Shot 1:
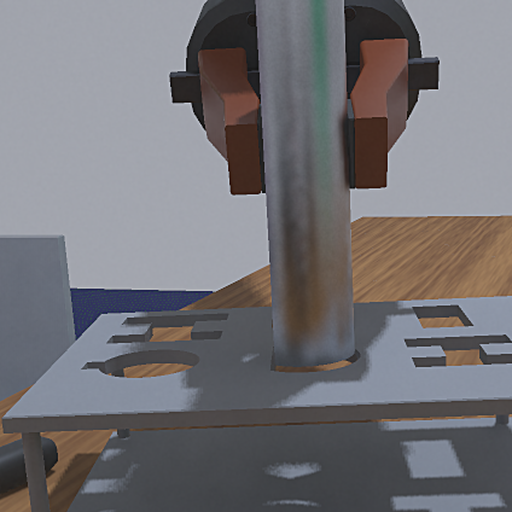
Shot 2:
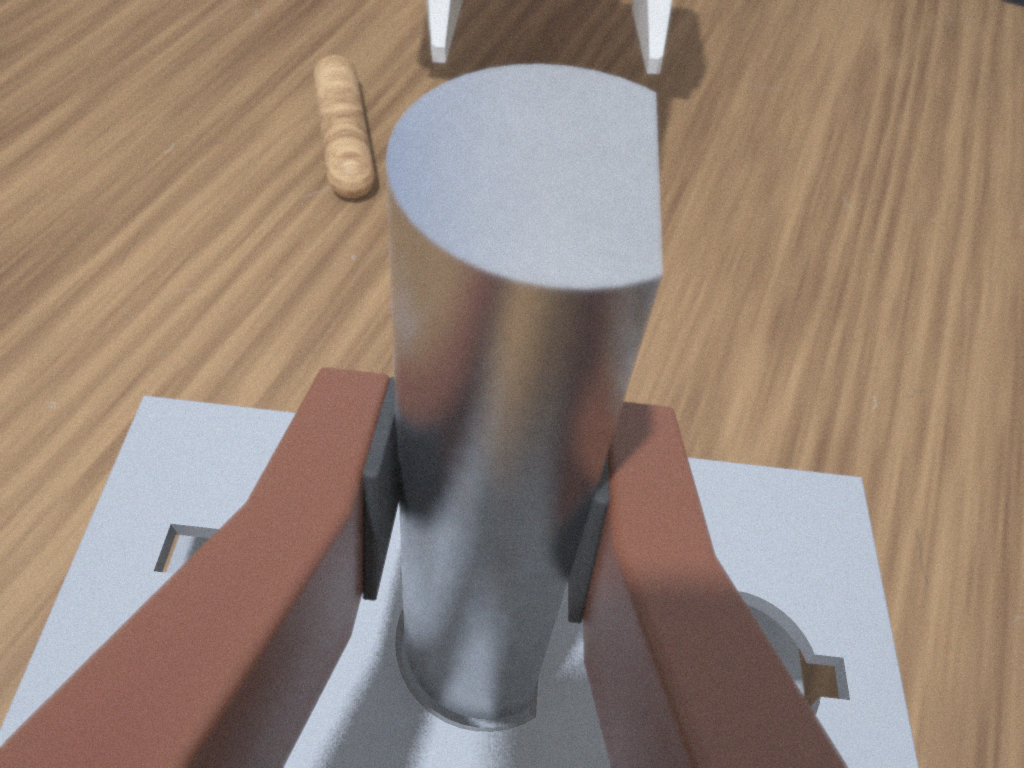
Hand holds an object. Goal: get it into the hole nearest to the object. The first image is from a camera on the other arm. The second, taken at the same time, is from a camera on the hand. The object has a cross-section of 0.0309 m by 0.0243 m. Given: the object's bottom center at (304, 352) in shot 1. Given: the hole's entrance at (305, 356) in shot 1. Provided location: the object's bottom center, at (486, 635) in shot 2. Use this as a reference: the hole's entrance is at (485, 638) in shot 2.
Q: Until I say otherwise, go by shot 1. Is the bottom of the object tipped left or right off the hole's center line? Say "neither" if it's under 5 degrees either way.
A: neither
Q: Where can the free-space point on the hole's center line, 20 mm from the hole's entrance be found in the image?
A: (302, 293)
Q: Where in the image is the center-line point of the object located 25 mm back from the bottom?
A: (301, 273)
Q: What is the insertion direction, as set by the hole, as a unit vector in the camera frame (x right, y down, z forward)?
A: [0.05, 0.97, 0.25]
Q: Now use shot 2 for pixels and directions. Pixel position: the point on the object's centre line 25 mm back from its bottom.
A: (495, 577)
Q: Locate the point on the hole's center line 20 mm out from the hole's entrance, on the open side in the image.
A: (492, 594)
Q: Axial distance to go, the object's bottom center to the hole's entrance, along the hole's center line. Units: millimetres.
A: 1.3 mm
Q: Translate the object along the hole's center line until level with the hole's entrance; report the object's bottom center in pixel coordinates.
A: (486, 637)
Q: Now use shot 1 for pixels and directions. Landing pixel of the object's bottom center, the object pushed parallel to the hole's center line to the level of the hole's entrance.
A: (304, 356)
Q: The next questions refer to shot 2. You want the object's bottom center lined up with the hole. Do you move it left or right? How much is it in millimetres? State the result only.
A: 0.1 mm left
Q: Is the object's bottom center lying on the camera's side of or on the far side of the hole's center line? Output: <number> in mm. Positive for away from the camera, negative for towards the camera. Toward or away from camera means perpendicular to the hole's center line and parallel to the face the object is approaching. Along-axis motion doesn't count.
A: +0.2
